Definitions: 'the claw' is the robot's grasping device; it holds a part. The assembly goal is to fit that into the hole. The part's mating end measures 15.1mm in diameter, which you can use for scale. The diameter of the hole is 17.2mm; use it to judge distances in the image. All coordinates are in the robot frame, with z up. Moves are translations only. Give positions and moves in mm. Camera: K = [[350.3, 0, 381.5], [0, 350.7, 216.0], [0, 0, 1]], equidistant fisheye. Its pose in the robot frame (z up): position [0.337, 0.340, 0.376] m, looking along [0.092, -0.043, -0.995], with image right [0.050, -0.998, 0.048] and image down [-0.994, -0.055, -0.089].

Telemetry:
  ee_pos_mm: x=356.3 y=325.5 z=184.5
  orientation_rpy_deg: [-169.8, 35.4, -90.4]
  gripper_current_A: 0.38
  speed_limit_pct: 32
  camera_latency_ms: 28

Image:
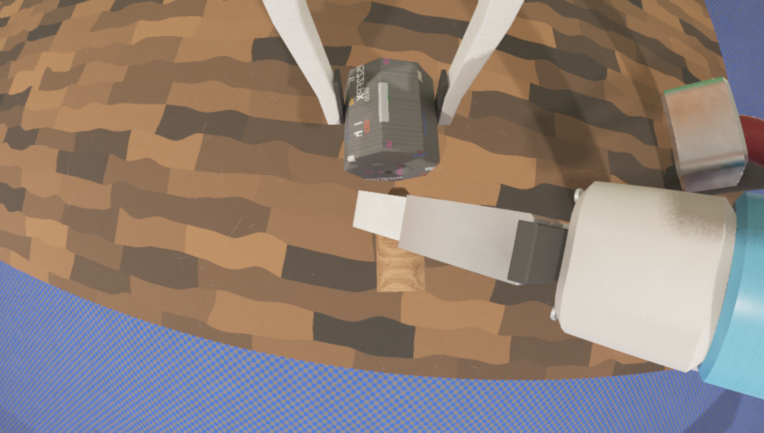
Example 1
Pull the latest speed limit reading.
32%
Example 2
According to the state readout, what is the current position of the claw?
x=356.3 y=325.5 z=184.5
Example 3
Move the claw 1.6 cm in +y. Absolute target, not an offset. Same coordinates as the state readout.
x=356.3 y=341.5 z=184.5
